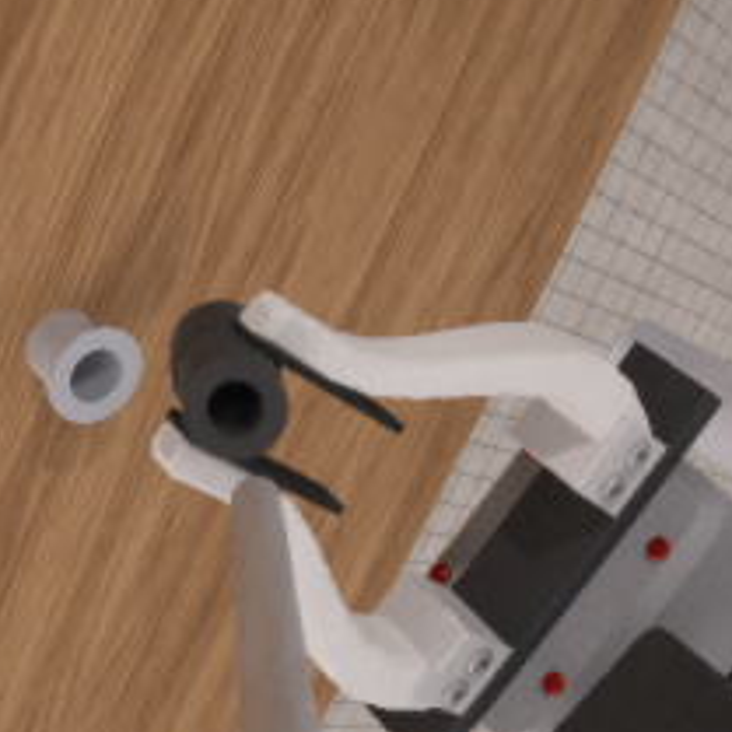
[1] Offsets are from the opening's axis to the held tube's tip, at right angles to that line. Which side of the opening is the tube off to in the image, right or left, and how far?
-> Right, 1.9 mm

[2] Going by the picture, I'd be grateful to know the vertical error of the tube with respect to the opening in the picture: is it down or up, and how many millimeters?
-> Down, 9.0 mm

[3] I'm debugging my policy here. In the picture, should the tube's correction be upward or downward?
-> Upward

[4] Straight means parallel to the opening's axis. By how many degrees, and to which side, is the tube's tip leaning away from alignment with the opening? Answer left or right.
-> 2 degrees, right

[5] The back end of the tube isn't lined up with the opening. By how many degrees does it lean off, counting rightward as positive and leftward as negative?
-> -2°
